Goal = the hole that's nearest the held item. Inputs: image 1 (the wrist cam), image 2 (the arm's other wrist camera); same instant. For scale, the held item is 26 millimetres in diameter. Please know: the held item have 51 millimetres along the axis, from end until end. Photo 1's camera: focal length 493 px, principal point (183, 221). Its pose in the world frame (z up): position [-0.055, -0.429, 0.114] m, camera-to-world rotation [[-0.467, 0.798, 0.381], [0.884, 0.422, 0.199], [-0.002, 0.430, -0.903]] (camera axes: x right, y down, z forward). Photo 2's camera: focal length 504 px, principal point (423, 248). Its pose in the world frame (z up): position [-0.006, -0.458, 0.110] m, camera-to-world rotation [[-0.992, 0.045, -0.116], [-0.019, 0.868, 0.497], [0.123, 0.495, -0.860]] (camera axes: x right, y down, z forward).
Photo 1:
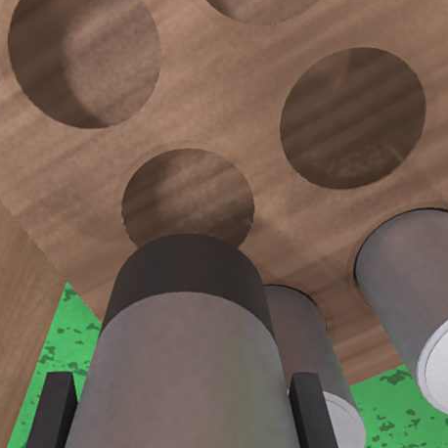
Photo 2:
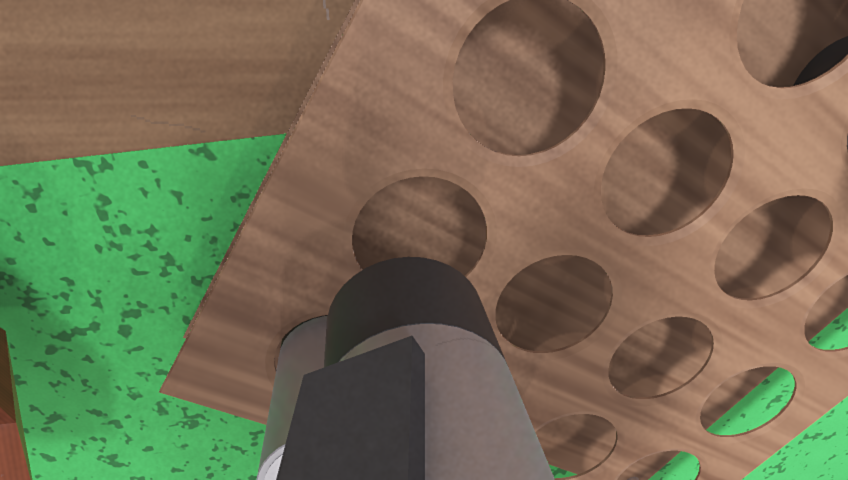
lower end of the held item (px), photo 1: (188, 300)
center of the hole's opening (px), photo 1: (188, 214)
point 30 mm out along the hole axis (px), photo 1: (189, 295)
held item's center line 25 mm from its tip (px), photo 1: (184, 411)
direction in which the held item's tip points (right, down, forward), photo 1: [0.03, -0.41, 0.91]
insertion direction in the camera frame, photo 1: [0.00, -0.43, 0.90]
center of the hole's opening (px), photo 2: (420, 242)
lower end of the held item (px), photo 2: (406, 324)
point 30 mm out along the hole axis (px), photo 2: (444, 337)
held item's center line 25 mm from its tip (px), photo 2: (426, 445)
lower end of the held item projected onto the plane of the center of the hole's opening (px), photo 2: (395, 254)
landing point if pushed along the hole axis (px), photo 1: (187, 239)
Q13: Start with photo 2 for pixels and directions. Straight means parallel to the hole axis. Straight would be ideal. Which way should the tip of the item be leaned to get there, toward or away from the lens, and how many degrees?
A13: Toward the lens, 2°
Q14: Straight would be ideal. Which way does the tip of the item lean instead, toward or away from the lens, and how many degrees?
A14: Away from the lens, 2°
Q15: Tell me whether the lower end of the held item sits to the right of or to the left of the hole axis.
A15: left
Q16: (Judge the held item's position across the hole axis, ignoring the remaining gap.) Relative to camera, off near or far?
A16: Far
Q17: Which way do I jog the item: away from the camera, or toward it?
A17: toward
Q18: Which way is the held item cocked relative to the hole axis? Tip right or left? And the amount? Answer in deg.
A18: left, 1°
